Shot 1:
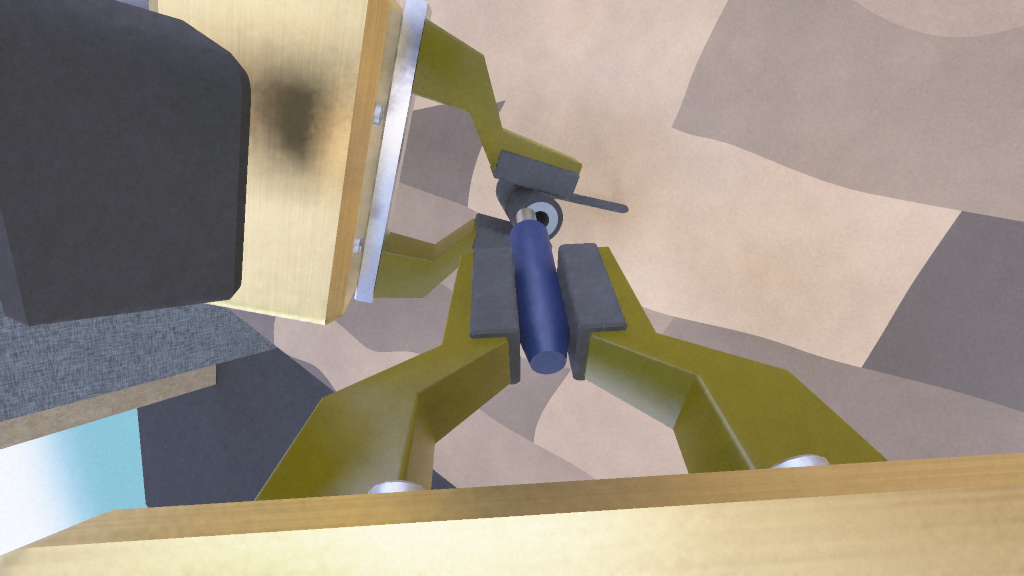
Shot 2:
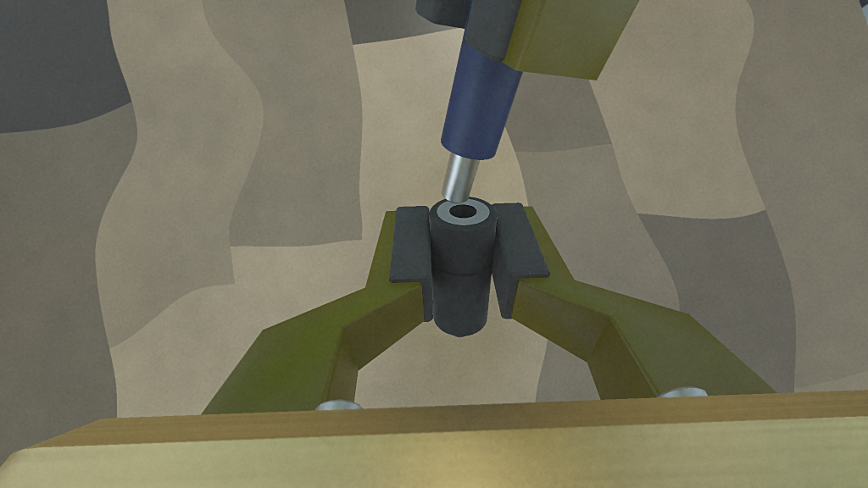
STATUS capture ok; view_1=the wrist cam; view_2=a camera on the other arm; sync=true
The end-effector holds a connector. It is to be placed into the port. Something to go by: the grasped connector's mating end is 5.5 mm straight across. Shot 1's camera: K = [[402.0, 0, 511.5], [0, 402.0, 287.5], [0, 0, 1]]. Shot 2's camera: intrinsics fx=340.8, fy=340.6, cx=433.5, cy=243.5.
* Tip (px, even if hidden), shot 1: (525, 215)
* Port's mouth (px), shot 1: (539, 220)
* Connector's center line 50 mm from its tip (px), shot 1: (546, 350)
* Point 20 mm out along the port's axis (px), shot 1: (559, 247)
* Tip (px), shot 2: (454, 198)
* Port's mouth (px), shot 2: (463, 211)
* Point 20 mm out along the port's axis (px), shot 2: (465, 120)
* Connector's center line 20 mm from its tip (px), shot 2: (482, 93)
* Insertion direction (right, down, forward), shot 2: [0.02, 0.81, 0.58]
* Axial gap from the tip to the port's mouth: 7.2 mm
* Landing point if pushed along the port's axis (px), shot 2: (453, 228)
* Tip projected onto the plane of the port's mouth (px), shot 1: (520, 207)
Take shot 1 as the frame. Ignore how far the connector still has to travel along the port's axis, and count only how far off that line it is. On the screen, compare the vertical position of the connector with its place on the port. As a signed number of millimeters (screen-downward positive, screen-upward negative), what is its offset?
-4.8 mm
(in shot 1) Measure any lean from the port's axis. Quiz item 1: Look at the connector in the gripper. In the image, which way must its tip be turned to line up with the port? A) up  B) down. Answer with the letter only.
B
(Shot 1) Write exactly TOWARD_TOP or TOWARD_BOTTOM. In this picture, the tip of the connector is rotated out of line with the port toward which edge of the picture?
TOWARD_TOP
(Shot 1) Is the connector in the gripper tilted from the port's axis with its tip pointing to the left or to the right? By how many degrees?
Right, 8.6 degrees
